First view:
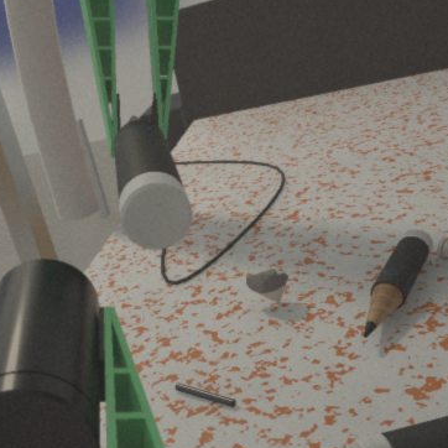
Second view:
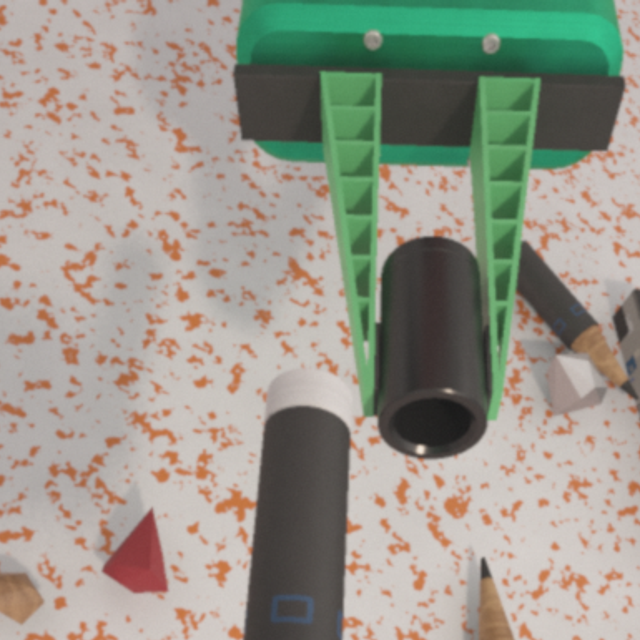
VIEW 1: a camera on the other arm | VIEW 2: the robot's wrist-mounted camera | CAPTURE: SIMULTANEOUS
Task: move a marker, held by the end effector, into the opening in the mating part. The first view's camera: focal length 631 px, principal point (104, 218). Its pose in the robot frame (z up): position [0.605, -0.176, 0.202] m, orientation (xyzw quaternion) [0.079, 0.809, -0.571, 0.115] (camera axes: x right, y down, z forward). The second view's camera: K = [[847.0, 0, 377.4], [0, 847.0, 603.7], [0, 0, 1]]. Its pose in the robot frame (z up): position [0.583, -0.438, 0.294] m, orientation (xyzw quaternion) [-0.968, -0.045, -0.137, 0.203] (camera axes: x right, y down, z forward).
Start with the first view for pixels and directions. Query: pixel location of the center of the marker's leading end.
(156, 218)

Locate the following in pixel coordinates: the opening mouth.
(46, 305)

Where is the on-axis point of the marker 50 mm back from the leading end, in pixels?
(142, 159)

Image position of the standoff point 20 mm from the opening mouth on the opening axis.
(51, 268)

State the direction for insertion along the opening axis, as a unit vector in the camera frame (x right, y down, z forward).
[0.01, 0.38, -0.92]

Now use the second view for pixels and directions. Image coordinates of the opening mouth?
(432, 427)

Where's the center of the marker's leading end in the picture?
(309, 394)

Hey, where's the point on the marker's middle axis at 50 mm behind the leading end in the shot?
(295, 603)

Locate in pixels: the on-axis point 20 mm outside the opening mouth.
(433, 497)

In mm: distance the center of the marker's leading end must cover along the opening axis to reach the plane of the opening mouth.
8 mm

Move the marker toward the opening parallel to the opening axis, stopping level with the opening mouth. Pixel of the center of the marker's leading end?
(311, 365)

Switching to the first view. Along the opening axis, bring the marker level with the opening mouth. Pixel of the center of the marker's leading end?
(159, 231)

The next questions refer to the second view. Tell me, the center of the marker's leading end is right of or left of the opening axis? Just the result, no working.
Left

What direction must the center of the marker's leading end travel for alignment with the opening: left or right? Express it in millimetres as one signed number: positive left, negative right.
-28

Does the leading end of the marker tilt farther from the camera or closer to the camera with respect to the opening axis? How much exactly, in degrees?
0°

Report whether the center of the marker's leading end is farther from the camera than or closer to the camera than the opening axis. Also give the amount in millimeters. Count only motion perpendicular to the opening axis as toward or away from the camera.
Closer, 20 mm

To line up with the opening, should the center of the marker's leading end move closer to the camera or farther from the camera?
Farther

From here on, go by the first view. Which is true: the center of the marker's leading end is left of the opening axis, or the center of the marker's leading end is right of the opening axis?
Right
